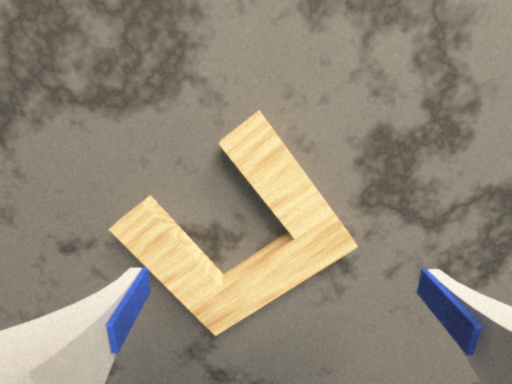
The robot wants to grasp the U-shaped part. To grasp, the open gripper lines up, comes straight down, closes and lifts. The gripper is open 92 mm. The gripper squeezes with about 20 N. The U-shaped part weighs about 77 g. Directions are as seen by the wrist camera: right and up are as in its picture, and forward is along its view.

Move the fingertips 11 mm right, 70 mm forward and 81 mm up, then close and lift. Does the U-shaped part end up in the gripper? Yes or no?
No

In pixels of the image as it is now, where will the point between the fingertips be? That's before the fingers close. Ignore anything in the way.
(291, 103)

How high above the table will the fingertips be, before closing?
10 mm
